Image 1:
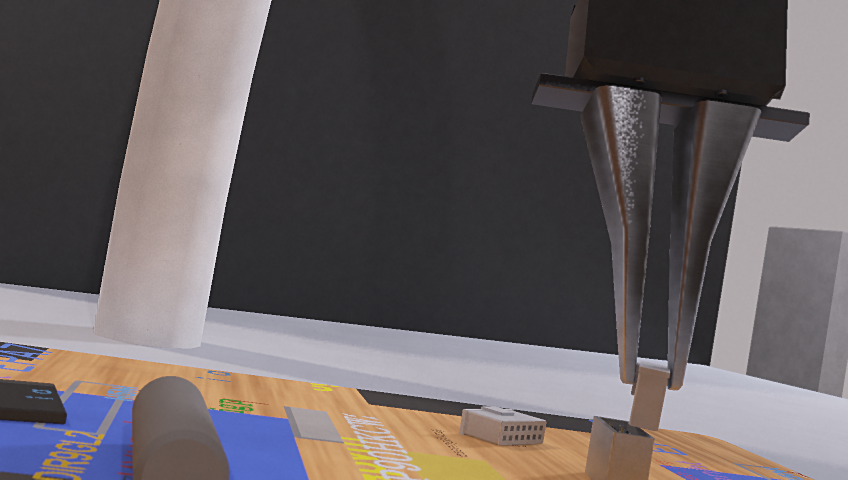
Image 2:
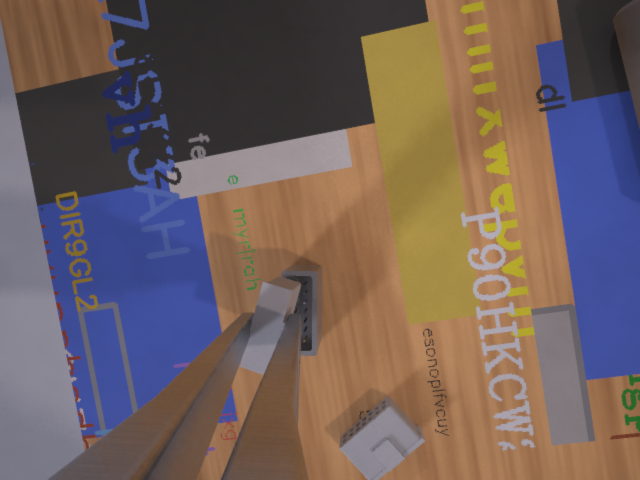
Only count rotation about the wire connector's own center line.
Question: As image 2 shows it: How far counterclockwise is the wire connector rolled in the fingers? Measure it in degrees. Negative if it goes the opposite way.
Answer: -15.4
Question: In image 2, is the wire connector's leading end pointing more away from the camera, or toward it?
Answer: away
